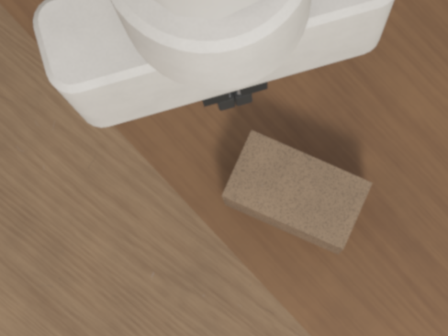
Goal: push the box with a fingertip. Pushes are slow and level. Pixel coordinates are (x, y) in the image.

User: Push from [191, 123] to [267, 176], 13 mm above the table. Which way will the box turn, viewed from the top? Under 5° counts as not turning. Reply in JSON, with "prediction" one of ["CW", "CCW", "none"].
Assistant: {"prediction": "none"}

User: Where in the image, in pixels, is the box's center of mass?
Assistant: [296, 194]

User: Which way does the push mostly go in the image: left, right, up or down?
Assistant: right
